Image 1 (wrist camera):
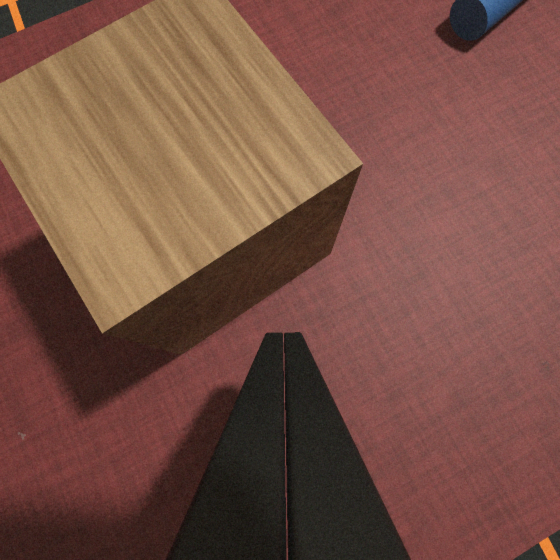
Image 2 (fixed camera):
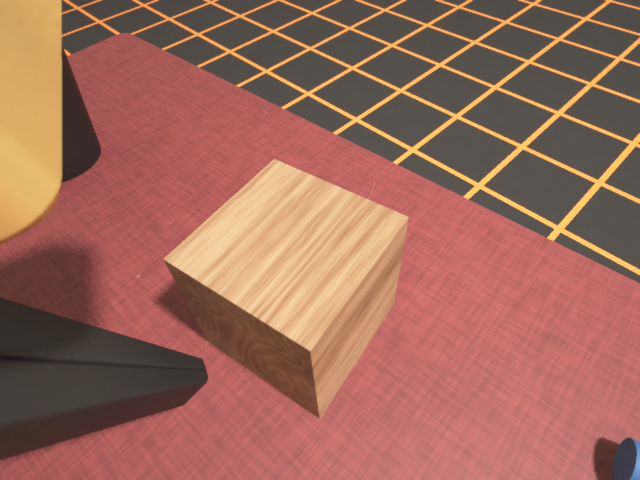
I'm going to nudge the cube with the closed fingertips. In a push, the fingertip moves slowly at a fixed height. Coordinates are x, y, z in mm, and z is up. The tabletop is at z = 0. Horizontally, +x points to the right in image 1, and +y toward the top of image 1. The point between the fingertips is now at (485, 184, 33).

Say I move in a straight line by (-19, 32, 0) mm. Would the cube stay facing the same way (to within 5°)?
Yes

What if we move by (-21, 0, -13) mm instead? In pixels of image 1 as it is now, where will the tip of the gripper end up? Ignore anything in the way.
(206, 356)

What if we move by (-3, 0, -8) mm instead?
(273, 355)
